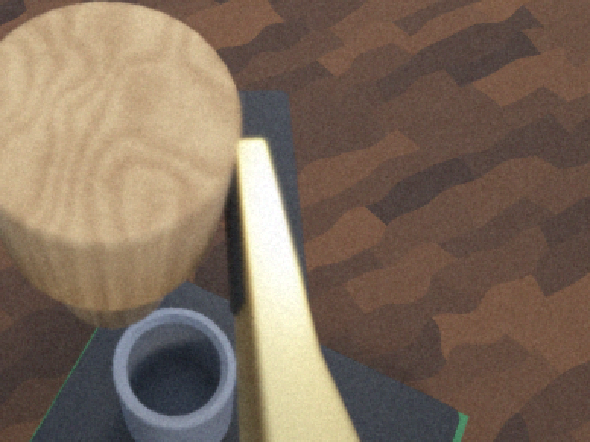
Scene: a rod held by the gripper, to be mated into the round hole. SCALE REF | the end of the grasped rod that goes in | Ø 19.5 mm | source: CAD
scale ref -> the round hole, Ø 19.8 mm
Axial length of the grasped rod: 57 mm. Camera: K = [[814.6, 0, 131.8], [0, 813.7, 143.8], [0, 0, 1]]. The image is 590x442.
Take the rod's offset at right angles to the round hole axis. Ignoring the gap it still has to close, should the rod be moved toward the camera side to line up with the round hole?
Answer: Yes
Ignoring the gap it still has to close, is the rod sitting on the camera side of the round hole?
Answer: No
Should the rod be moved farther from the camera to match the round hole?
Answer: No
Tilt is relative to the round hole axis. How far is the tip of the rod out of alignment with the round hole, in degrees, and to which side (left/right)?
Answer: 3 degrees, left
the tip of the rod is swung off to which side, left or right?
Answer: left
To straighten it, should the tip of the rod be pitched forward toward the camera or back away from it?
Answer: The tip should be pitched forward toward the camera.
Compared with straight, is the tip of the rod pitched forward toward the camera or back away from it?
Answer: The tip is pitched back away from the camera.
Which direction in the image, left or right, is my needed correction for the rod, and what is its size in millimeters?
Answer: Right, 8.3 mm
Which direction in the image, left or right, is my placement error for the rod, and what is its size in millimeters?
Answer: Left, 8.3 mm
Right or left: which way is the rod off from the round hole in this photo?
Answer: It's off to the left.
